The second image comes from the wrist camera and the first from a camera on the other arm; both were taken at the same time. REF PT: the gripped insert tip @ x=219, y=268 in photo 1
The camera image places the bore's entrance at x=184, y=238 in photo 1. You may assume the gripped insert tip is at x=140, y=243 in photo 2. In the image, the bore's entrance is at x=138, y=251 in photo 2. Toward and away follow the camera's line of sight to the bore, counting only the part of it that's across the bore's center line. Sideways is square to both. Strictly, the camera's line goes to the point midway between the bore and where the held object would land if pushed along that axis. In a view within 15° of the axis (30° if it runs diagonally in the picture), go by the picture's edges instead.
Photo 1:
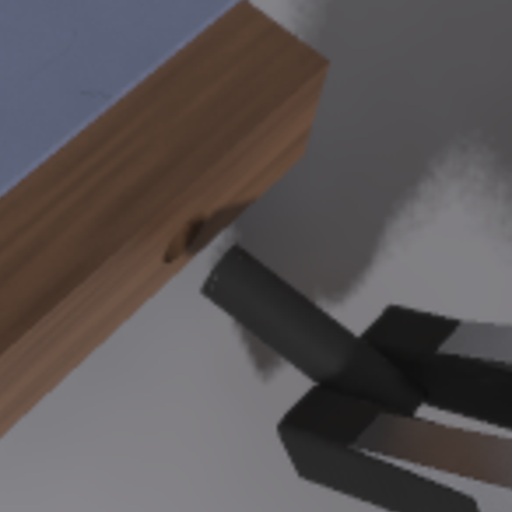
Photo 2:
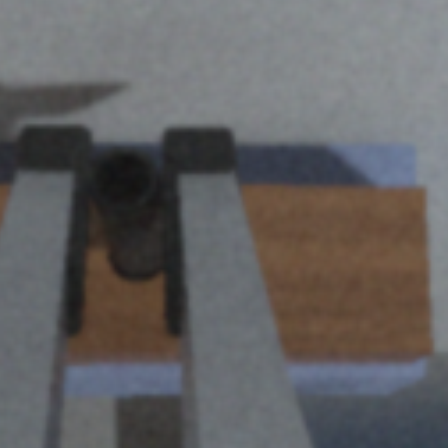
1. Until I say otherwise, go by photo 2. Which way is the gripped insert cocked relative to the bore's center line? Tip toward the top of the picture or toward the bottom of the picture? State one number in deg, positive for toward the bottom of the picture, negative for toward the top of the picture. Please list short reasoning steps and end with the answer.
Tip at x=140, y=243
30 mm back along its center line: x=124, y=182
If it were straight, that would be at x=143, y=199
The difference has a component of 17.1 px toward the top of the picture
At about 8.38 px/mm, that's 17.1 / 8.38 = 2.0 mm
Its back end leans asin(2.0 / 30) = 4° that way, so its tip points toward the bottom of the picture
So: 4
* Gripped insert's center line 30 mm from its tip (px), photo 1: x=401, y=410
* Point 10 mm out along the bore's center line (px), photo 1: x=239, y=283
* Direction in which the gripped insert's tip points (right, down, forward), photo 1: [-0.77, -0.55, 0.34]
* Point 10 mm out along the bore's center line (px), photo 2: x=138, y=239
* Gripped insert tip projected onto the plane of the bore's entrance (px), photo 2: x=139, y=251
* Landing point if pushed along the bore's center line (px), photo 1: x=183, y=238
